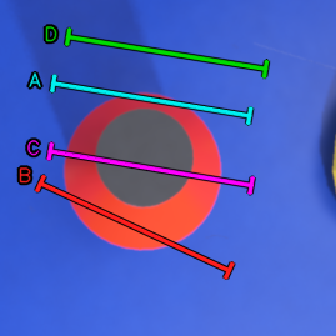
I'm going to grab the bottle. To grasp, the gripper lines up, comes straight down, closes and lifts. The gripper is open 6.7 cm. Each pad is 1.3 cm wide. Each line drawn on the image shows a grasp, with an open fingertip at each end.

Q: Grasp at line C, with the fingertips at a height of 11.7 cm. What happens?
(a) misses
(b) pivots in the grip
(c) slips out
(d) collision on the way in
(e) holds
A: e
